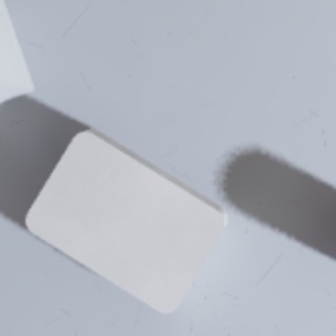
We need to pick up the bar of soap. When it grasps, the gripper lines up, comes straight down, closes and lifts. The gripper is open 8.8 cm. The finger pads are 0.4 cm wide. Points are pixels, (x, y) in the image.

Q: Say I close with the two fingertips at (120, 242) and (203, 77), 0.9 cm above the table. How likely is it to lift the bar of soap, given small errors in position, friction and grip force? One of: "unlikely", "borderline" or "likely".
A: unlikely
